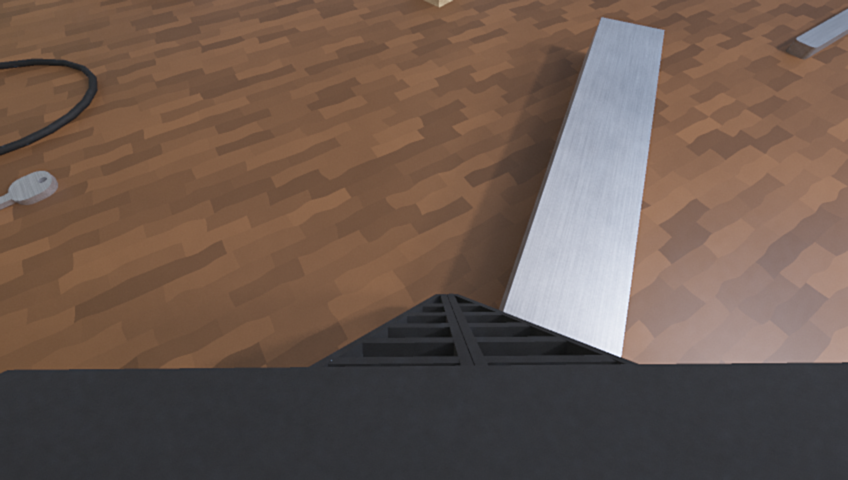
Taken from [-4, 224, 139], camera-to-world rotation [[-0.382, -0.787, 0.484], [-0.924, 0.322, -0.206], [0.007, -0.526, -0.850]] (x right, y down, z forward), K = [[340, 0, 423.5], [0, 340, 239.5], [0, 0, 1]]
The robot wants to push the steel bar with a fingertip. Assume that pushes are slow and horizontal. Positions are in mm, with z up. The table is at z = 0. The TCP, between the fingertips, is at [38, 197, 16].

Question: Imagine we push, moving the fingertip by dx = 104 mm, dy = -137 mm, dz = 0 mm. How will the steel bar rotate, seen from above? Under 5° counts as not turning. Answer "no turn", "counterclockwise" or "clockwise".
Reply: no turn

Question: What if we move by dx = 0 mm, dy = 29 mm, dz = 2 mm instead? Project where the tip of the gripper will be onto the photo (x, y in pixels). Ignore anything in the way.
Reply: [373, 328]
